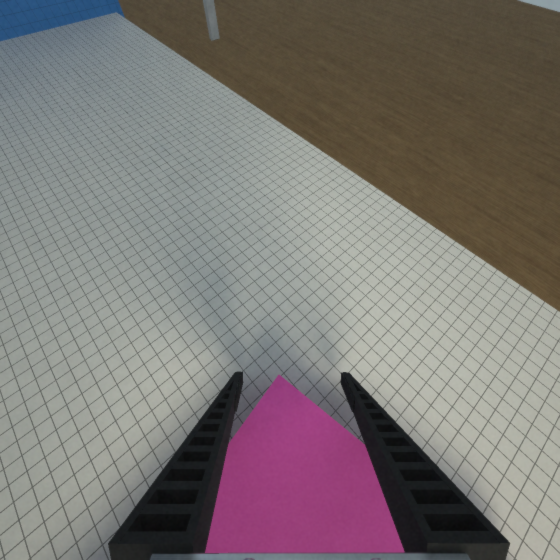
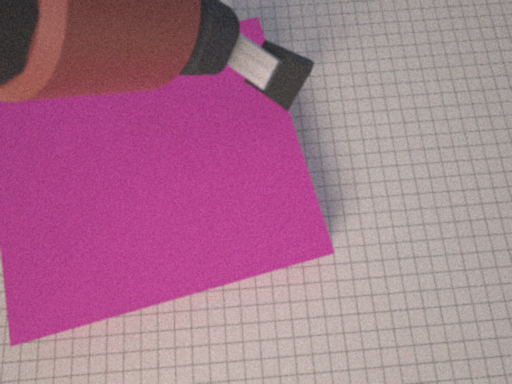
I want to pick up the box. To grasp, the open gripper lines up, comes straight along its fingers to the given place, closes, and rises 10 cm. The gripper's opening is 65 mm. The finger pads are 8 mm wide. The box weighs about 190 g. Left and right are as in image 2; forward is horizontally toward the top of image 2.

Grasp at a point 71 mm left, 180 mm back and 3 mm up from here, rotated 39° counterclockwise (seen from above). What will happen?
A finger hits the box on the way in.
